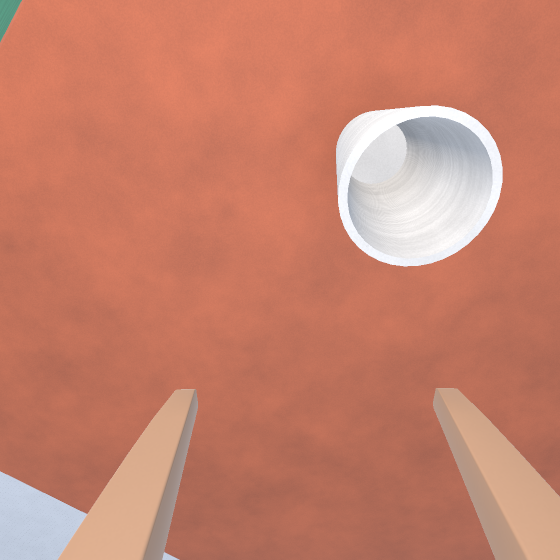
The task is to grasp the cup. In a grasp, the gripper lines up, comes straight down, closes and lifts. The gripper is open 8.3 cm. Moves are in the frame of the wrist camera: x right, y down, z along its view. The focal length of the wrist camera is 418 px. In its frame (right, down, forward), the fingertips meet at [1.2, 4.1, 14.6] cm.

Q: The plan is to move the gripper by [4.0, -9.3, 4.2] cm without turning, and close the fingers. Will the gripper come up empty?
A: No

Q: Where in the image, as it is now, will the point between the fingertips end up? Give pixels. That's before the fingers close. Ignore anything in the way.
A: [395, 164]

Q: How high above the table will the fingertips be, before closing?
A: 5.1 cm
